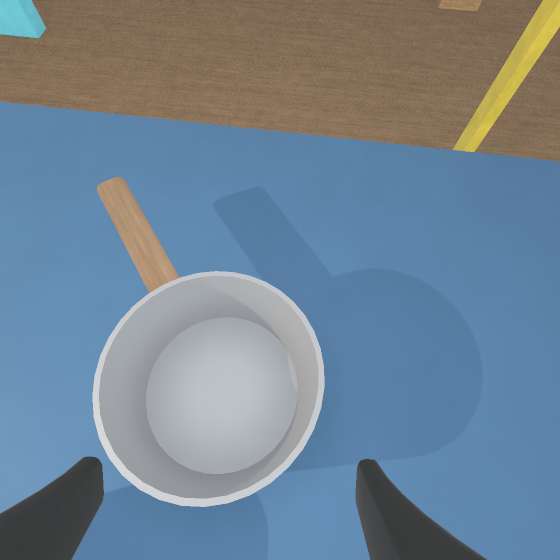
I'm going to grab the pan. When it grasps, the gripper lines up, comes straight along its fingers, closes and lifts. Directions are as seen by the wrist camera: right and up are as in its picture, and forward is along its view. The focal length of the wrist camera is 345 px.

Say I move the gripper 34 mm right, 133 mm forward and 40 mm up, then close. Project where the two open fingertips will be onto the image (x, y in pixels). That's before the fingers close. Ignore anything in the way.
(261, 298) and (363, 300)

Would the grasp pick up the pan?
No.
